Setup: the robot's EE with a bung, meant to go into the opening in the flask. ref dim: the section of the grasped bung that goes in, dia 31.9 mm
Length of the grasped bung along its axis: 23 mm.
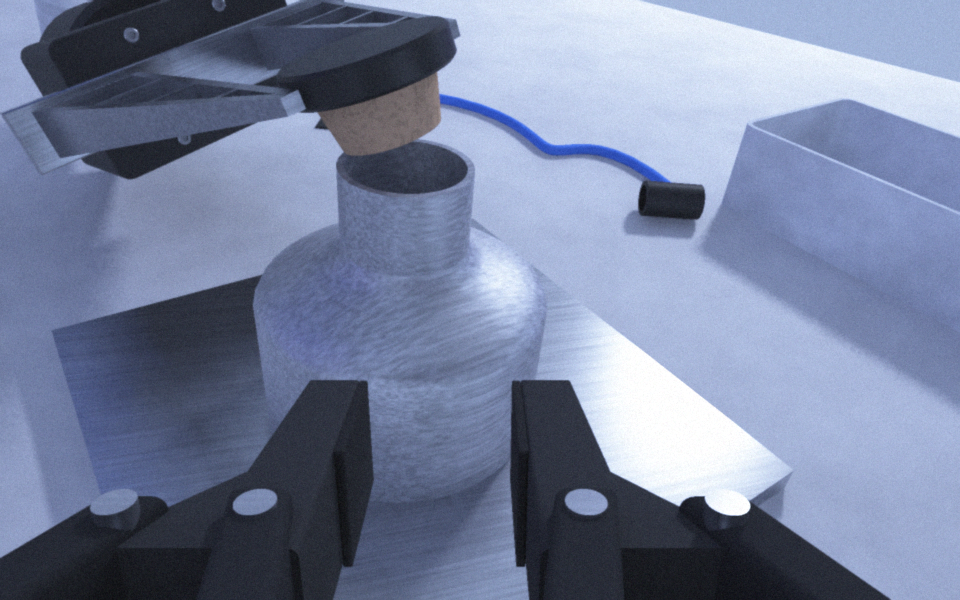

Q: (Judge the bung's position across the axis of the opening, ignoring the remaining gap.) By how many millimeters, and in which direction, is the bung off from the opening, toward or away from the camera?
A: 4.7 mm away from the camera
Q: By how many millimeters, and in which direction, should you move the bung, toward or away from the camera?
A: 4.7 mm toward the camera
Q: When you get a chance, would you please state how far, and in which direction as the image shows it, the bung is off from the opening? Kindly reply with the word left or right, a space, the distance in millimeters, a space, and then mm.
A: left 3.9 mm
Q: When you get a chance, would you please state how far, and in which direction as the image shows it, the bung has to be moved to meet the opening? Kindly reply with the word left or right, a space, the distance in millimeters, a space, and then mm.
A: right 3.9 mm
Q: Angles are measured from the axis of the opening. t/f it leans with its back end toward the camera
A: false
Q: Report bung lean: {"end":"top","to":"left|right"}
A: {"end":"top","to":"left"}
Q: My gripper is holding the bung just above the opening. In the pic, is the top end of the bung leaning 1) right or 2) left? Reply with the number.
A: 2
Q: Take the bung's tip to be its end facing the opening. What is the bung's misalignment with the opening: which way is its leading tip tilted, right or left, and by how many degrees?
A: Right, 19.7 degrees
